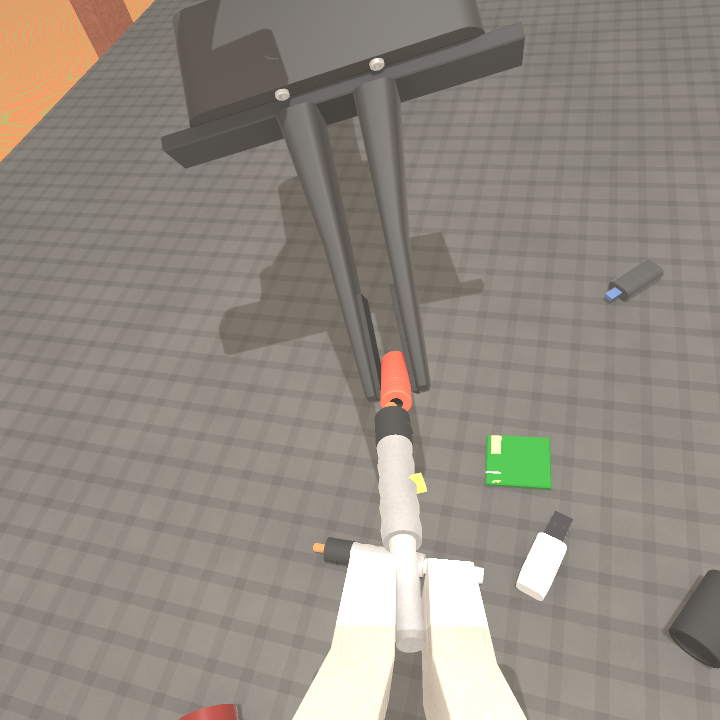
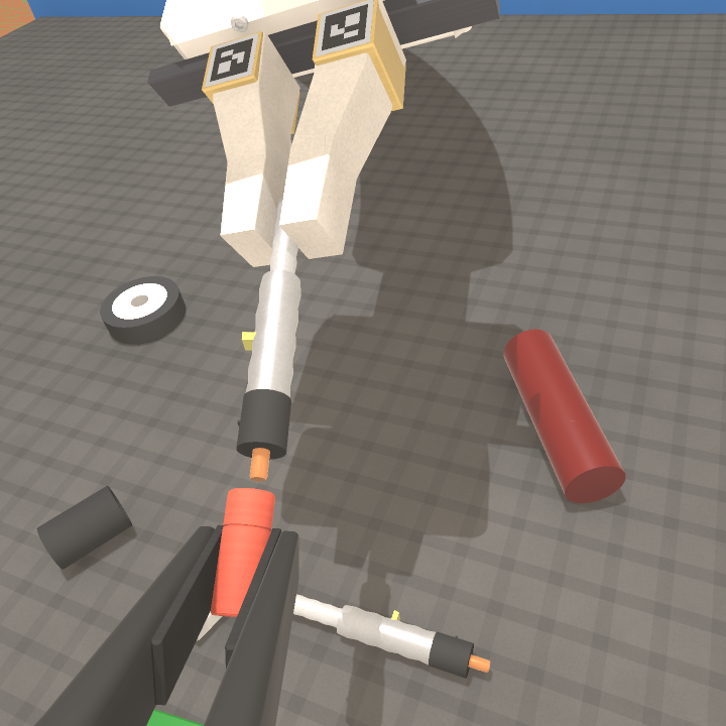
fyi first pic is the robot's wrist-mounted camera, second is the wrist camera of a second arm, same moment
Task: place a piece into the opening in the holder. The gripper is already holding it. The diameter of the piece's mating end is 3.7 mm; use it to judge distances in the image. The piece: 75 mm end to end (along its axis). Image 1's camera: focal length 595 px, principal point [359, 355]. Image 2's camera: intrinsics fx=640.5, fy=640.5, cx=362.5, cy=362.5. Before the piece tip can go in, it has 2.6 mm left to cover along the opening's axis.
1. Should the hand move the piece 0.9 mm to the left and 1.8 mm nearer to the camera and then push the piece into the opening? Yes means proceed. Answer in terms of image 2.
No. That move goes the wrong way. Swing the piece's back end 5.0 degrees nearer to the camera, pivoting on its tip. Move the piece 0.9 mm to the left and 1.8 mm further from the camera. Then push it straight in.
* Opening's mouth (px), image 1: [396, 403]
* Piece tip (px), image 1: [391, 405]
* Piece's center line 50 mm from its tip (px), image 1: [402, 542]
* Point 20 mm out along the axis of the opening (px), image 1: [397, 445]
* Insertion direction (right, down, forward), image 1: [0.04, -0.53, 0.85]
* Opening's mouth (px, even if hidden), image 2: [252, 492]
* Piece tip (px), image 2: [258, 479]
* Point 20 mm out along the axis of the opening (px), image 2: [263, 402]
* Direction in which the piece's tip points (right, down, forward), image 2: [-0.04, 0.88, -0.47]
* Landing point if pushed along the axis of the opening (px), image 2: [256, 491]
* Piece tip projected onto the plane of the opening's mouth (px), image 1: [391, 400]

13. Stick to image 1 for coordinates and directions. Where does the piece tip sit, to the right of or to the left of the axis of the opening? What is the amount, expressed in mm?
Left, 1.6 mm

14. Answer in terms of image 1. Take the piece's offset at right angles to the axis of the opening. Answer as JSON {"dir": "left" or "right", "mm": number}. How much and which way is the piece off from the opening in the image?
{"dir": "left", "mm": 1.6}
